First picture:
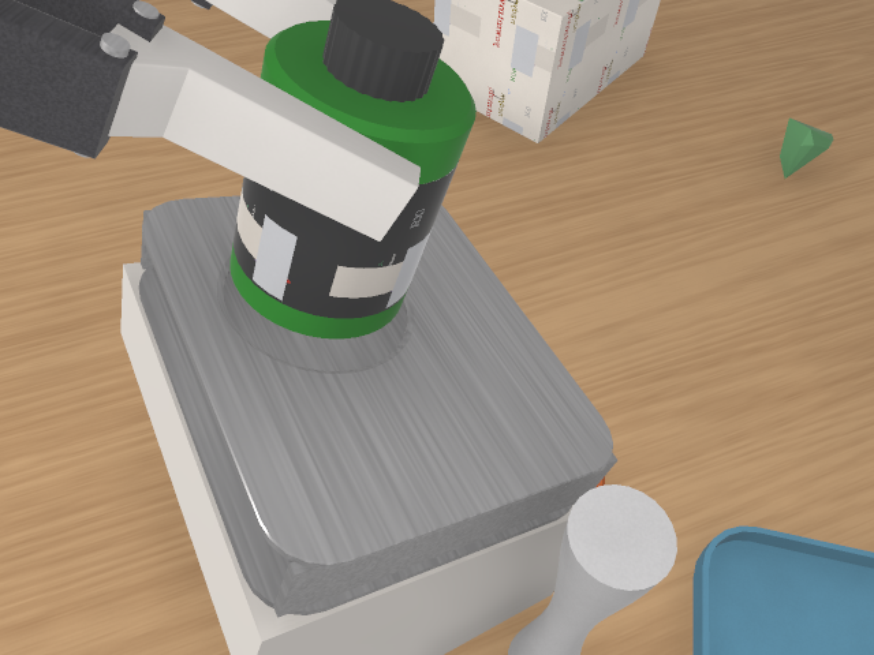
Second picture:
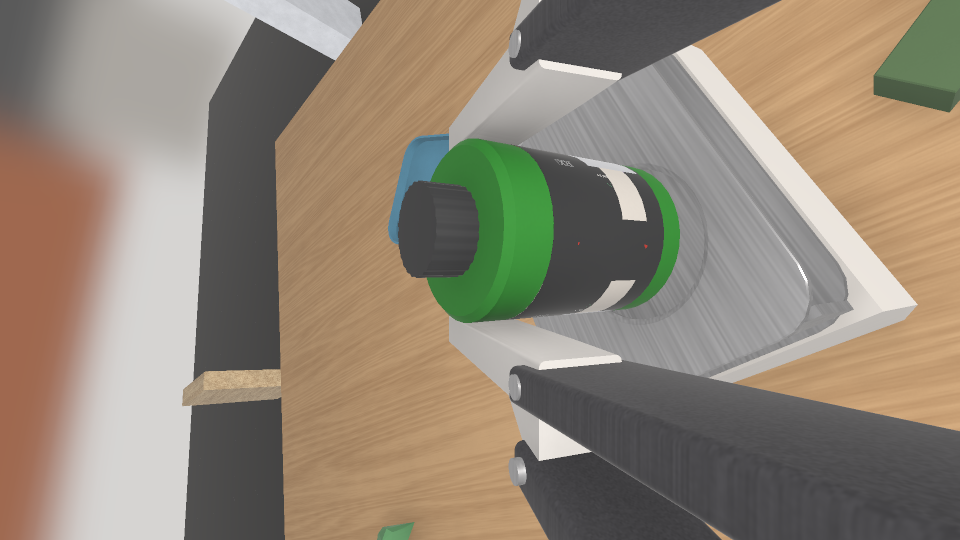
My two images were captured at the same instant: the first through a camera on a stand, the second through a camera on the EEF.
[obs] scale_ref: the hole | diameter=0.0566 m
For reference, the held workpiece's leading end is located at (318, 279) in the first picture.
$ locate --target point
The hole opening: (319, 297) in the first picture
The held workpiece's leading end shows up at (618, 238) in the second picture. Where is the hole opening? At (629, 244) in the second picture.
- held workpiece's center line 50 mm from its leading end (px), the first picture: (358, 134)
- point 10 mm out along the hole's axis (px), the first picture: (326, 273)
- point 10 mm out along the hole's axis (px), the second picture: (611, 244)
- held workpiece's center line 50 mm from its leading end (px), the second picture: (506, 233)
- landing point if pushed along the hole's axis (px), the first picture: (312, 300)
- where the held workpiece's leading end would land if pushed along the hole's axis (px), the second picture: (633, 239)
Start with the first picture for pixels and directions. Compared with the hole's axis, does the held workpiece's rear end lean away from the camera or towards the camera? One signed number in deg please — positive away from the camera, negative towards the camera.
0
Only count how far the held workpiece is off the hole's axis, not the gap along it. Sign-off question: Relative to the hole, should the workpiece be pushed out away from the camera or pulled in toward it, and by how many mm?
Out away from the camera, 1.9 mm
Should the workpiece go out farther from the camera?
Yes
